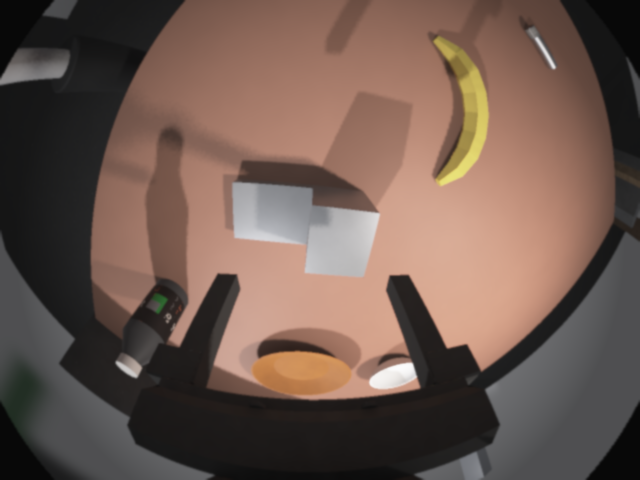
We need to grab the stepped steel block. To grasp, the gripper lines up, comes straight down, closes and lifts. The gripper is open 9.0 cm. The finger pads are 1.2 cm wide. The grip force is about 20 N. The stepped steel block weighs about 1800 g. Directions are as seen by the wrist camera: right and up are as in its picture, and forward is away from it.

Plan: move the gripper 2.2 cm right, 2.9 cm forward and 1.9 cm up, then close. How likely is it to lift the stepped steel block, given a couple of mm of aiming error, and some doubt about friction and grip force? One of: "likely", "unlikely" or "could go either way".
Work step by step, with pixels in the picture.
Open fingertips: (282, 246) and (402, 247)
Their height above the table: 7.0 cm
Way in: clear.
Between the pads: nothing. They close 1.0 cm short of it.
Answer: unlikely
